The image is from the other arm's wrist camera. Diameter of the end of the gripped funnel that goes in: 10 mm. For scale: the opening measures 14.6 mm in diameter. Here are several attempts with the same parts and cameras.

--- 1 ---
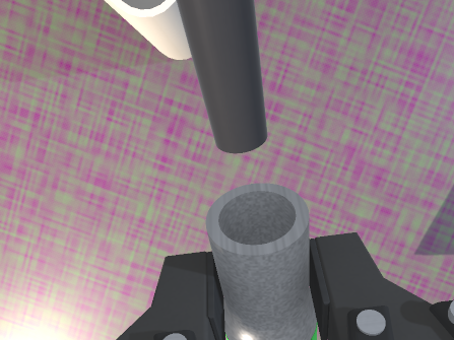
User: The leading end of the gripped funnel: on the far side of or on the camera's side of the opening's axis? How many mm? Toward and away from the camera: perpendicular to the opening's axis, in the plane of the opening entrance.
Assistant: 2.1 mm to the camera's side
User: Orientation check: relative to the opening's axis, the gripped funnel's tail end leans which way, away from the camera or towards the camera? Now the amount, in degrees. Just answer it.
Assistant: 1.1° away
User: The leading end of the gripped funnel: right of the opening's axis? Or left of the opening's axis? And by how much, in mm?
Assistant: 0.9 mm left

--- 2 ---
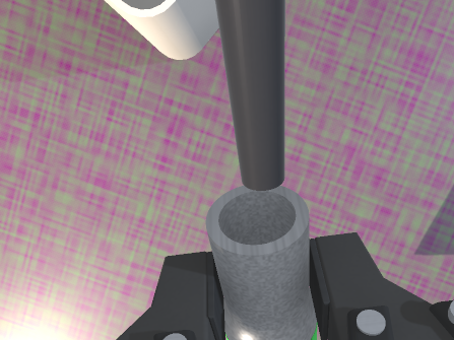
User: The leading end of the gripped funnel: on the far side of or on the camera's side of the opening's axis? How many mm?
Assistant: 4.7 mm to the far side
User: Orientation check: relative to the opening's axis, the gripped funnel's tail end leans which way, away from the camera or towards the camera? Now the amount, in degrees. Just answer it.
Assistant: 5.5° away
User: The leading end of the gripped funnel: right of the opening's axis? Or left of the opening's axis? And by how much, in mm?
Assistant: 1.9 mm right

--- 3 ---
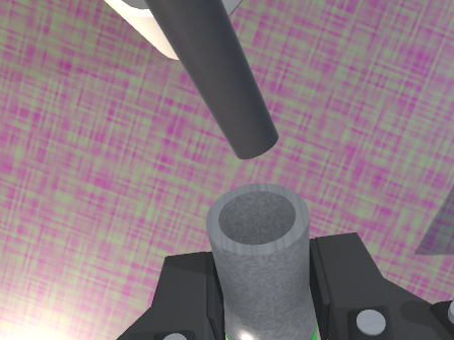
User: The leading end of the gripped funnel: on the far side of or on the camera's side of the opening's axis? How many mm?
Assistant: 3.6 mm to the far side
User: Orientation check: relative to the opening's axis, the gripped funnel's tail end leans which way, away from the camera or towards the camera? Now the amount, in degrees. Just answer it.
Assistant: 7.0° away
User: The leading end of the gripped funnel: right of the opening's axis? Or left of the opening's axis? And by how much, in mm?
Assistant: 1.5 mm right

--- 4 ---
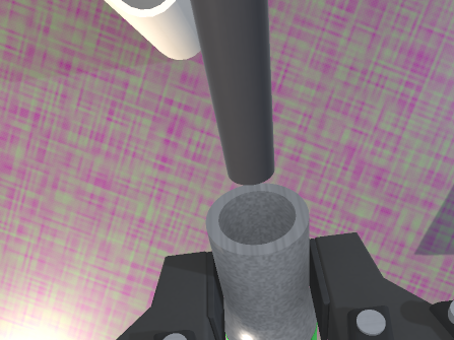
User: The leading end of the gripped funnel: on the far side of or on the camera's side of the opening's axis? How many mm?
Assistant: 0.0 mm
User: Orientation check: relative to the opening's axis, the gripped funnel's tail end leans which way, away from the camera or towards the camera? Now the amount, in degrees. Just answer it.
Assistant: 0.0°
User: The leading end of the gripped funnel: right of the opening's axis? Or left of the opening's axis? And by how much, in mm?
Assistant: 0.0 mm
